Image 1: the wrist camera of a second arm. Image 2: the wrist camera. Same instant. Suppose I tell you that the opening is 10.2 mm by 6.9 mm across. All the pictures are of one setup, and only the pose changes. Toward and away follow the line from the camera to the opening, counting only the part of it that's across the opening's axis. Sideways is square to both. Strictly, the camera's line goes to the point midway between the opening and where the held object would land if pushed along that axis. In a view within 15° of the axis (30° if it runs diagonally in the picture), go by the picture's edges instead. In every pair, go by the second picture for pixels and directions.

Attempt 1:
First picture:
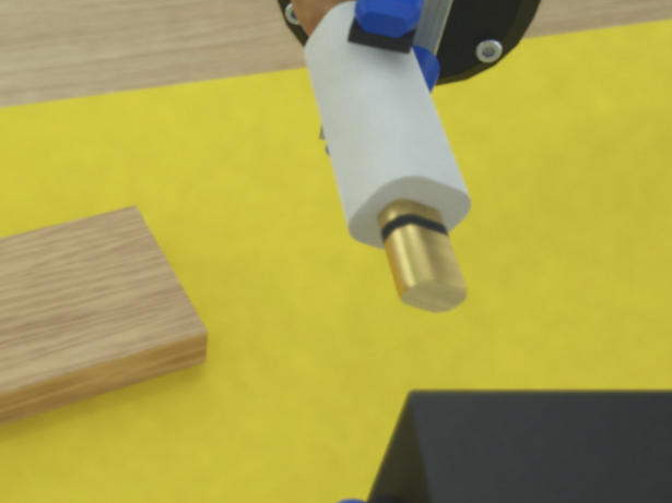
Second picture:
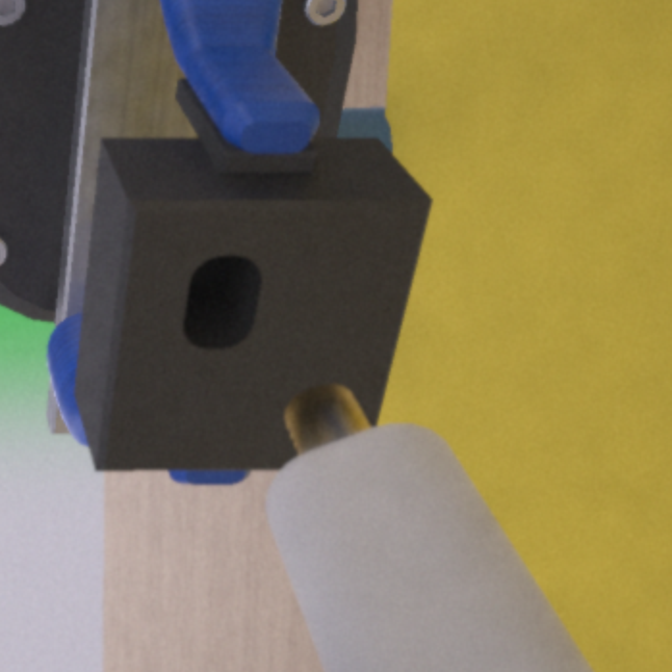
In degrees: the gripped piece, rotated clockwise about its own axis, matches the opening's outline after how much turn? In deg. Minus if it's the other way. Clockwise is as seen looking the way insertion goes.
27
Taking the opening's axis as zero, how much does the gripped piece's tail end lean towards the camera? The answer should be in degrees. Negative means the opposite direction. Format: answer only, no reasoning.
5
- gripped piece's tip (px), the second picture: (326, 429)
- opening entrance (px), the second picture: (222, 303)
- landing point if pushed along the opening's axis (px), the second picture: (257, 301)

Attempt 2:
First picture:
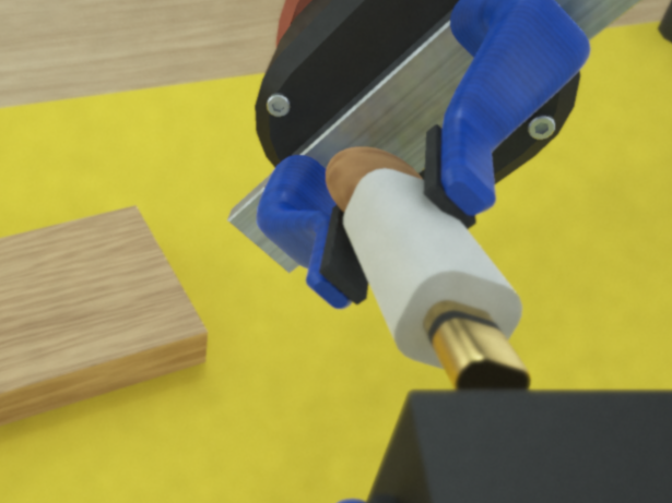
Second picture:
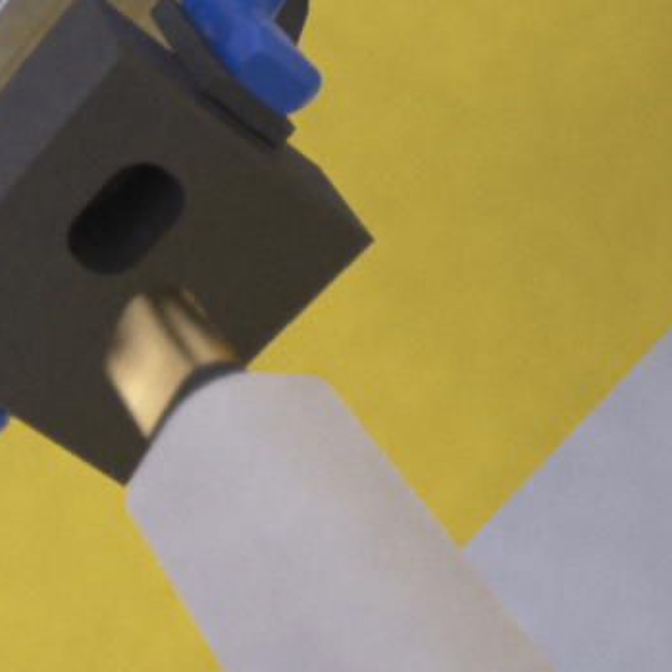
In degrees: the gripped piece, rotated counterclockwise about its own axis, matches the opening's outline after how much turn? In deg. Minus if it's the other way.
-19
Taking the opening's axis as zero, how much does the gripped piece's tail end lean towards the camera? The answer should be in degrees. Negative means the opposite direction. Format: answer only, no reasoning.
-19
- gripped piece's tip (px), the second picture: (144, 329)
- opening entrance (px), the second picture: (125, 220)
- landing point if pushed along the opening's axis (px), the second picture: (122, 274)

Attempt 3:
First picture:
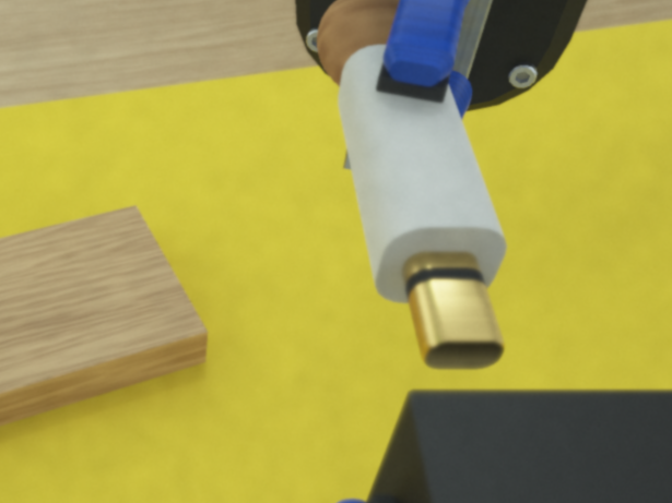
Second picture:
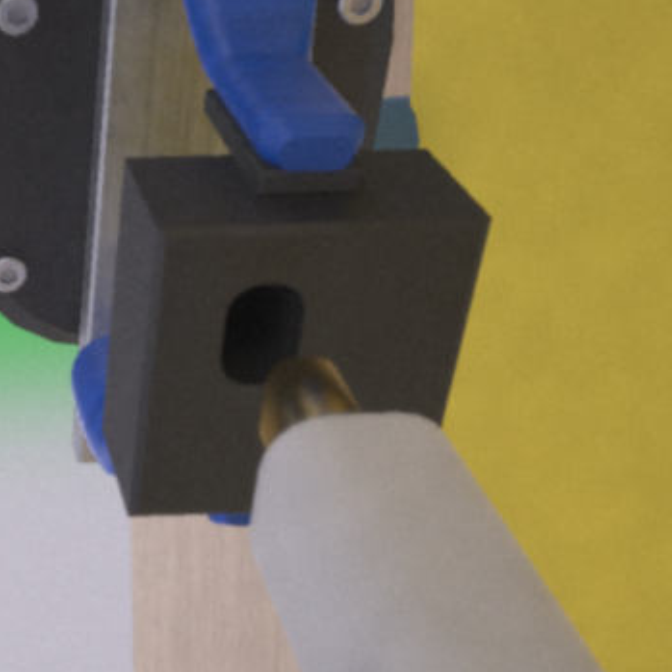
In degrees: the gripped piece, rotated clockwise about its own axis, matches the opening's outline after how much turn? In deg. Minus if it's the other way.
0
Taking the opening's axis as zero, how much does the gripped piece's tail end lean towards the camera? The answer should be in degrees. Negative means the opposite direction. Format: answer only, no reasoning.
0
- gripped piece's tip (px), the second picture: (296, 401)
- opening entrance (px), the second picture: (262, 335)
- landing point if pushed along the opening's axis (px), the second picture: (262, 335)

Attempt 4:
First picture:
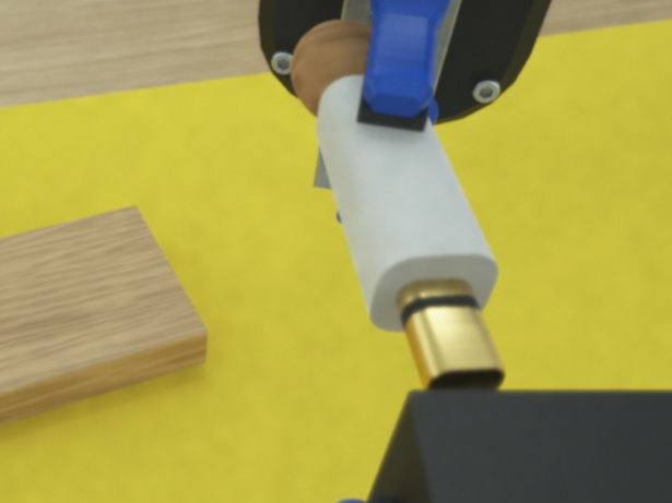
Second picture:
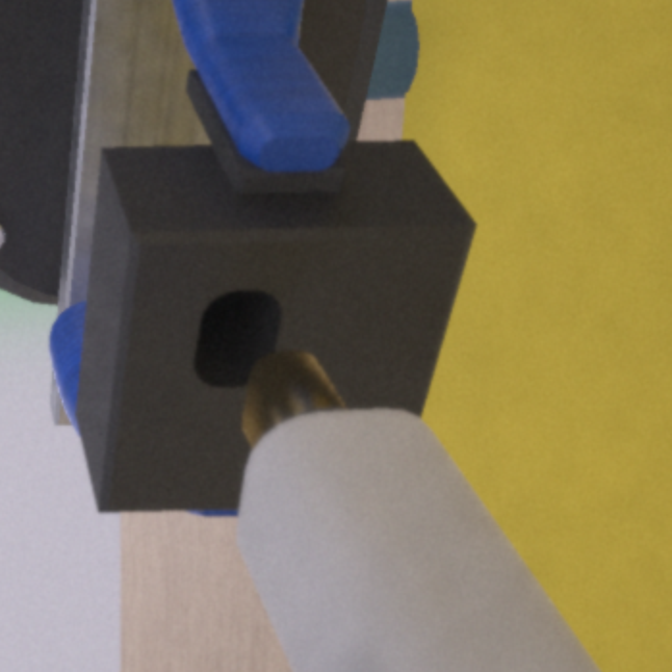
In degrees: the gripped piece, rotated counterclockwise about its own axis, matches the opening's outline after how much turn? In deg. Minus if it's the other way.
0
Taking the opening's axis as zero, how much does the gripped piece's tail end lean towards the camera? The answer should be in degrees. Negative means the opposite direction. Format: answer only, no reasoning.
2
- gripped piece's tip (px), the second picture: (279, 395)
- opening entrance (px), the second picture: (237, 340)
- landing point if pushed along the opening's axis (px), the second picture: (254, 339)
